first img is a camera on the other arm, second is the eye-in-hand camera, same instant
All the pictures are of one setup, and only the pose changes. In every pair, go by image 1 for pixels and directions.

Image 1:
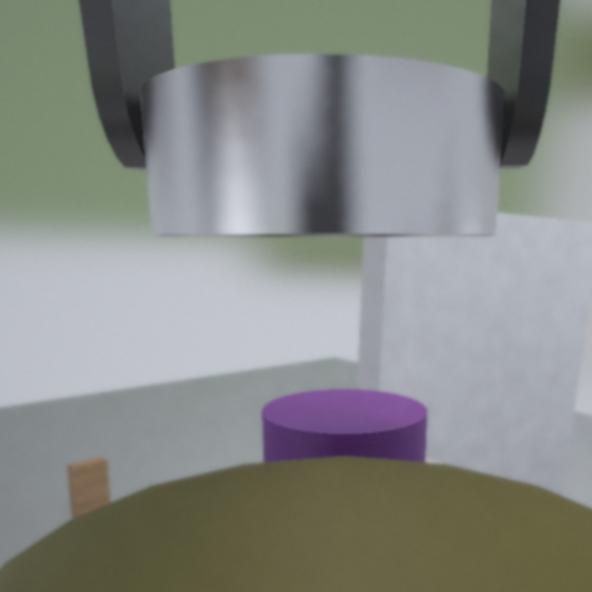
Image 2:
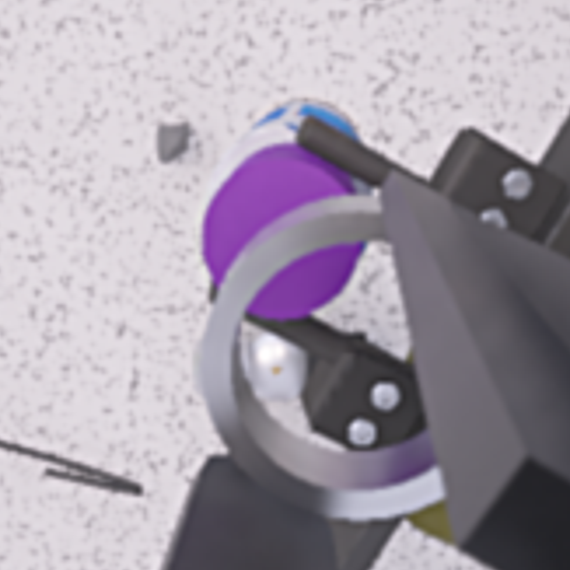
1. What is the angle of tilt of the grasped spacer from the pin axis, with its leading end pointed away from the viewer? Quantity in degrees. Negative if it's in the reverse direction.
0
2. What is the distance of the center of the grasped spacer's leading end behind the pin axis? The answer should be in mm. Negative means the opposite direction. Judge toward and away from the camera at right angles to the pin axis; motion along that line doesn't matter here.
-15.1
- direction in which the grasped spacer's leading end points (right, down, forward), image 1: [0.00, 0.96, 0.27]

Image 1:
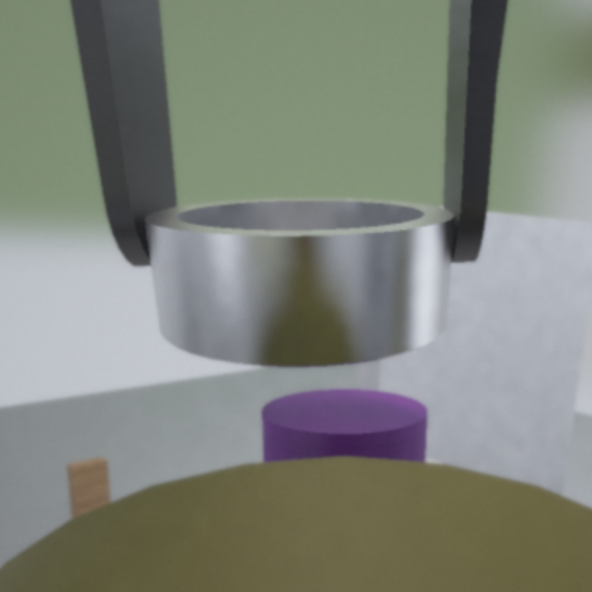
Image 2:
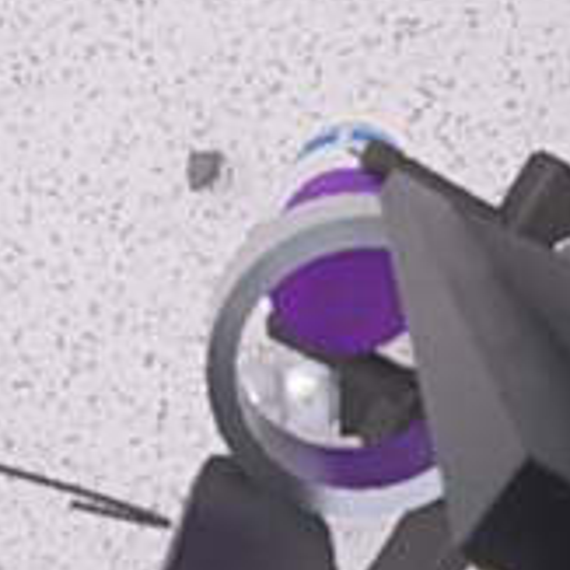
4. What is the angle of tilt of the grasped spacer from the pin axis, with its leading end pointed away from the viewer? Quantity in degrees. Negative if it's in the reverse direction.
9
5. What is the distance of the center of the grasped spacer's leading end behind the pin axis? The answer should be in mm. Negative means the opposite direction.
-3.8
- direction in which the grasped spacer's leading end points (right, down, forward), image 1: [0.00, 0.91, 0.41]

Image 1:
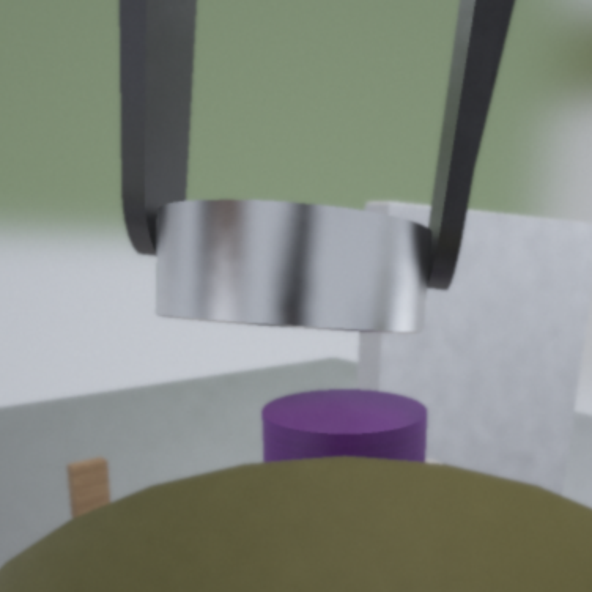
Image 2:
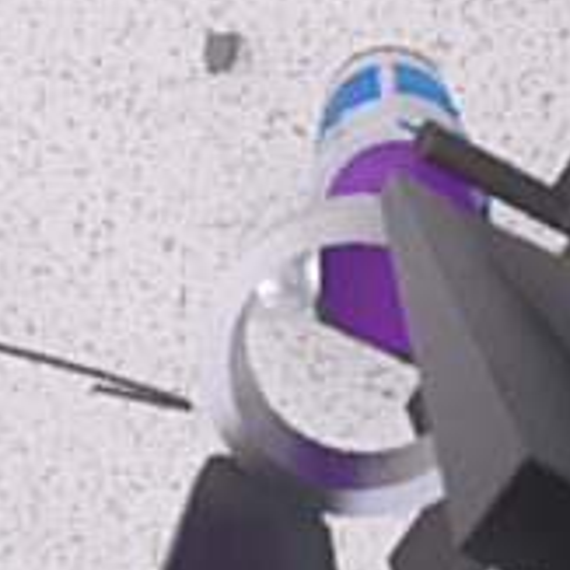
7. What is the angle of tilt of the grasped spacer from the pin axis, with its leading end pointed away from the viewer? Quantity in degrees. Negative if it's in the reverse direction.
-6
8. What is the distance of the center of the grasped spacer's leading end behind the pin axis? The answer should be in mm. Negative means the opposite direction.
2.6
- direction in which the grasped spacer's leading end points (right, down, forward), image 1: [-0.07, 0.98, 0.16]

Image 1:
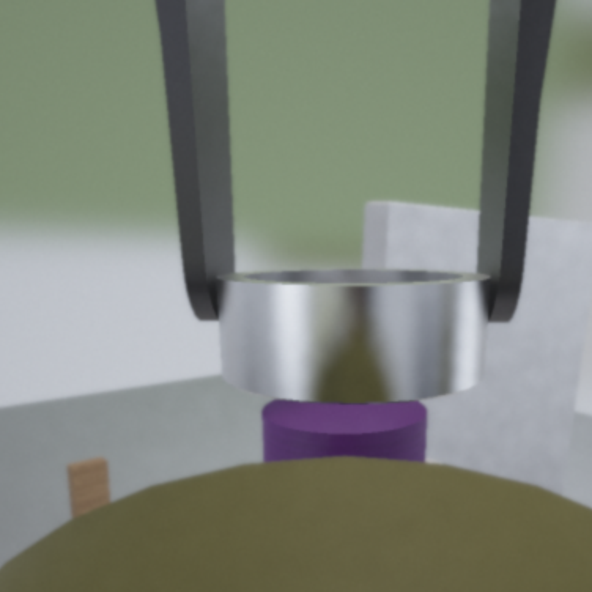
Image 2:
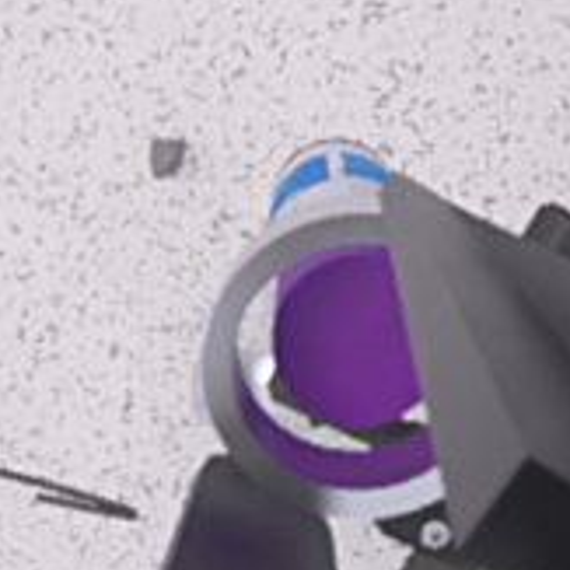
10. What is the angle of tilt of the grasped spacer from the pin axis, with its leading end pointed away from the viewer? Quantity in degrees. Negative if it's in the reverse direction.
0
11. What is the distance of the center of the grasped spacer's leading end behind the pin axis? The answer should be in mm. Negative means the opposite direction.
1.8
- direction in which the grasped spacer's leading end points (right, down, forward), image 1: [0.00, 0.96, 0.28]

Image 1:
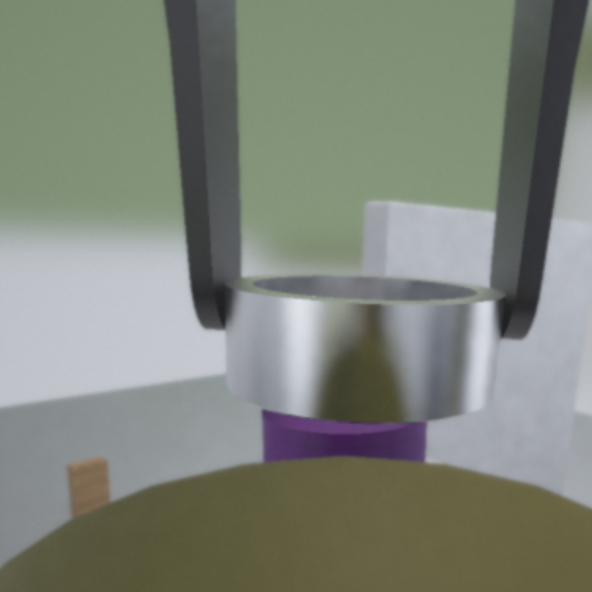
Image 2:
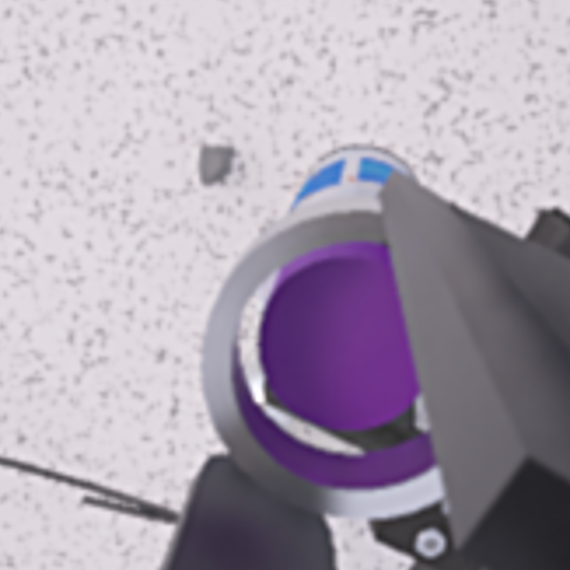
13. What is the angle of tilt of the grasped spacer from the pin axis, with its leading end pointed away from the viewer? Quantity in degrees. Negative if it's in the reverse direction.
1
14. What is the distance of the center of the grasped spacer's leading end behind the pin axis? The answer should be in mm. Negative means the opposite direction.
-0.5
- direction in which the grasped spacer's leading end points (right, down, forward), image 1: [-0.04, 0.95, 0.30]

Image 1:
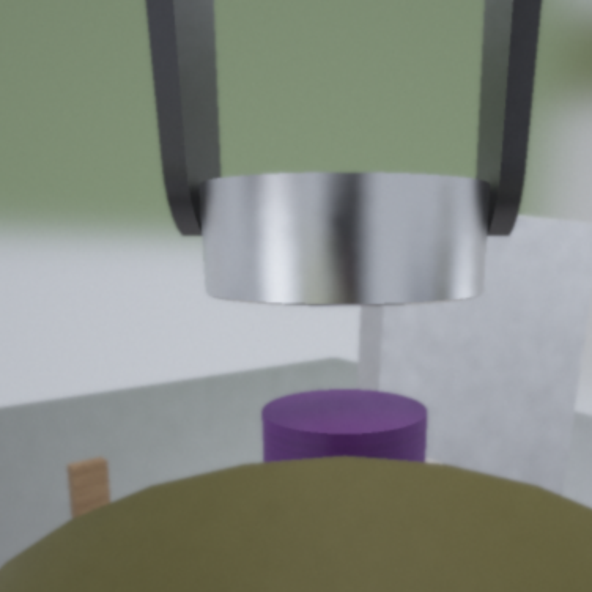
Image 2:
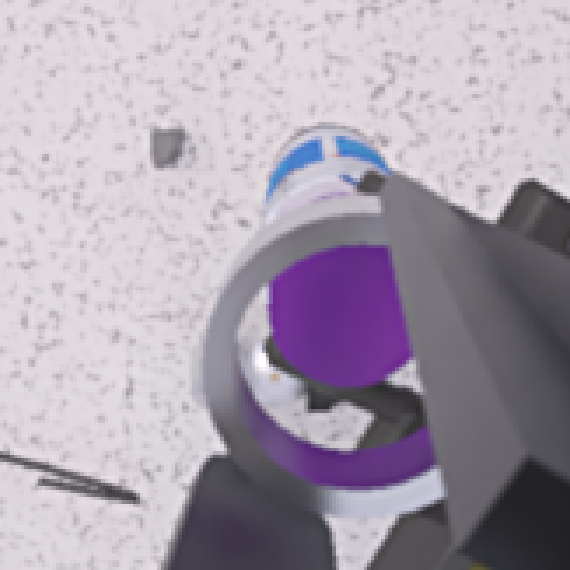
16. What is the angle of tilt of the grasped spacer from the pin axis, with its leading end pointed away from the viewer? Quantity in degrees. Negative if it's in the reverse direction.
0
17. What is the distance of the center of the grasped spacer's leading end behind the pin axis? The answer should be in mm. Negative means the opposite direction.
0.0
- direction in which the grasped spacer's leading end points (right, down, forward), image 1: [0.00, 0.96, 0.27]
